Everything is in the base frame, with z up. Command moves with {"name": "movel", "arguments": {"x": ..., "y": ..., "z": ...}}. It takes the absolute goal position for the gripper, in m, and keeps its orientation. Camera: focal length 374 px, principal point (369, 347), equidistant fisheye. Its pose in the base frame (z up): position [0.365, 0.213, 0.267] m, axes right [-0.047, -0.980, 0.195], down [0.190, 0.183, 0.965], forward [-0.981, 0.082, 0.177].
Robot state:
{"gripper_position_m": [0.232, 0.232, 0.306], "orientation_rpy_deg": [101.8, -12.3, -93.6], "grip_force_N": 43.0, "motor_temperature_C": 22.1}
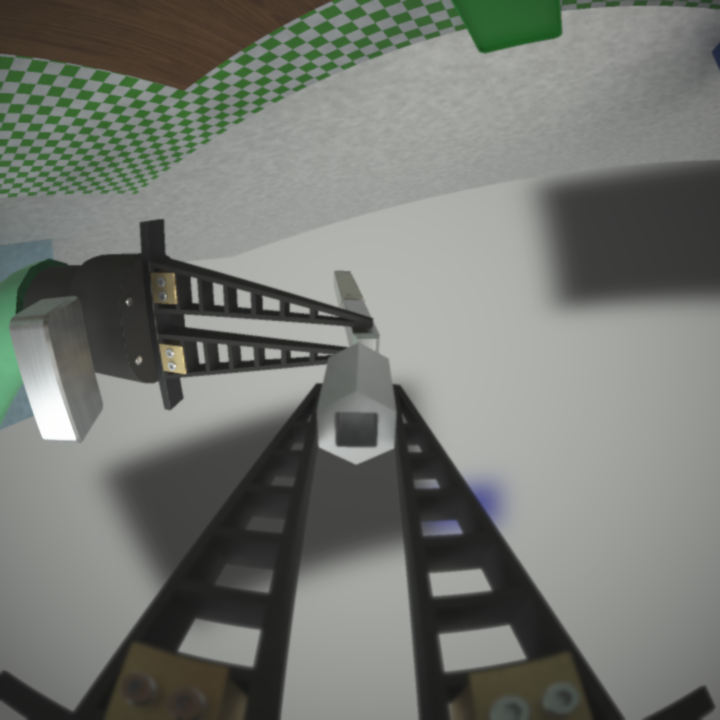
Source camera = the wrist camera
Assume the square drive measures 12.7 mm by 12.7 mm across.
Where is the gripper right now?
[0.232, 0.232, 0.306]
